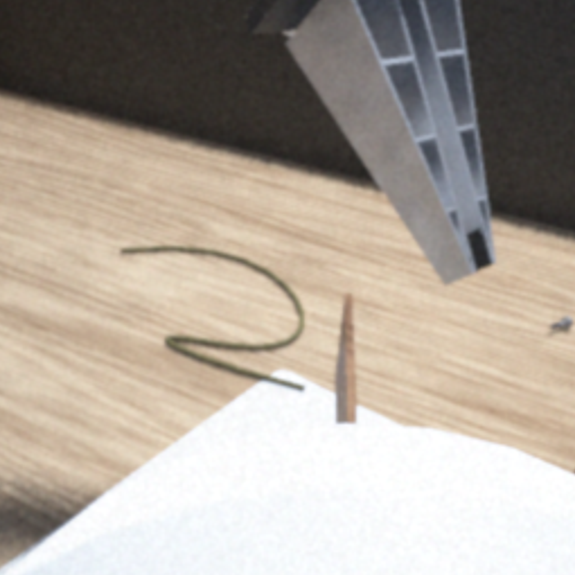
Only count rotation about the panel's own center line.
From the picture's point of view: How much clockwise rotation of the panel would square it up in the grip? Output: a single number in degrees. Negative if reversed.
-7
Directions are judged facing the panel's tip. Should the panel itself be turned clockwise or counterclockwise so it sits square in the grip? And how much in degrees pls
clockwise, 7 degrees
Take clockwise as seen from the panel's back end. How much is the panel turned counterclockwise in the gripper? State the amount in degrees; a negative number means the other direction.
-7
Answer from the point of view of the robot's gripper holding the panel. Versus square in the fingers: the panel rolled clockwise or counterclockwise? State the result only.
clockwise
